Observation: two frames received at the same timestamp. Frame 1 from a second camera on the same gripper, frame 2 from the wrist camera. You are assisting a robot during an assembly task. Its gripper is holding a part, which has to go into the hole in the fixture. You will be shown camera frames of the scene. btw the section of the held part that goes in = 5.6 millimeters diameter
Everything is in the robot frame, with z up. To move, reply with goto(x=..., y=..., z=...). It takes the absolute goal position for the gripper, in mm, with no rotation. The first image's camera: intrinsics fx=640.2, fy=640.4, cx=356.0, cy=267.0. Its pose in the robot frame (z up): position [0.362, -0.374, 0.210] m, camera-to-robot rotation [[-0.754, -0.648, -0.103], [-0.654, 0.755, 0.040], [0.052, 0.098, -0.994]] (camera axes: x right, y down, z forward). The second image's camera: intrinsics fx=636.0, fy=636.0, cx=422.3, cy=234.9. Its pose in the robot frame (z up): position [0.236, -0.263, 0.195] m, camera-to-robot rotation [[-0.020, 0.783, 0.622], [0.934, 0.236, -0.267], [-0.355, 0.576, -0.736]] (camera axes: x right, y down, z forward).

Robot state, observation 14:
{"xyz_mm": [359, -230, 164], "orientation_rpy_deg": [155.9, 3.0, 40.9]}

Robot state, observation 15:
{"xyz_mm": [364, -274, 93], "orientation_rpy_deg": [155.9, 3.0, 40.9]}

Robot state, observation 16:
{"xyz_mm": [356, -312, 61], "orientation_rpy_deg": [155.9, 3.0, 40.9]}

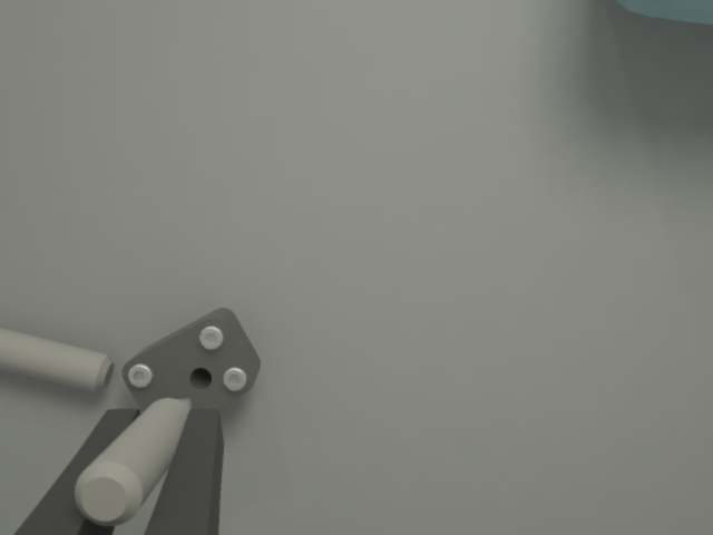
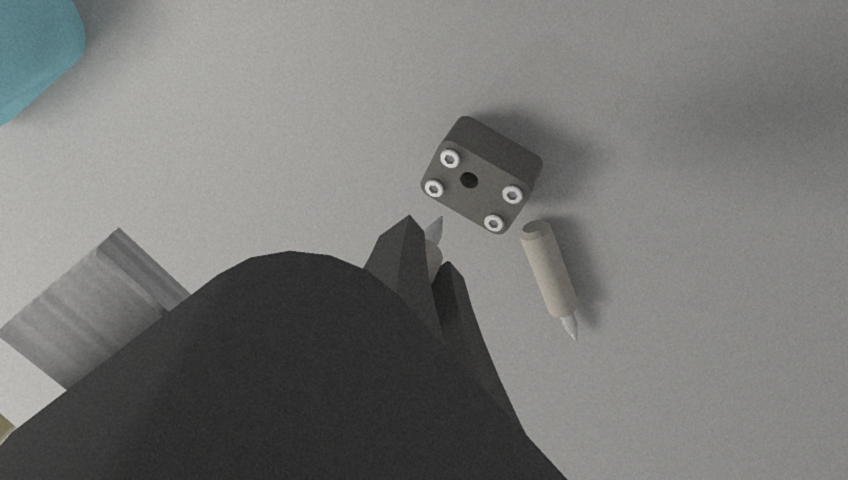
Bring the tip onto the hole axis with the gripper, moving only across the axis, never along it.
goto(x=356, y=-310, z=61)
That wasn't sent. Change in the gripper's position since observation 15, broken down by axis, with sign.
[-8, -38, -32]
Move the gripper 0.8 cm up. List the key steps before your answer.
Now at [356, -312, 61]
Move by [0, 0, 8]
x: 356 + 0 = 356
y: -312 + 0 = -312
z: 61 + 8 = 69
Final answer: goto(x=356, y=-312, z=69)
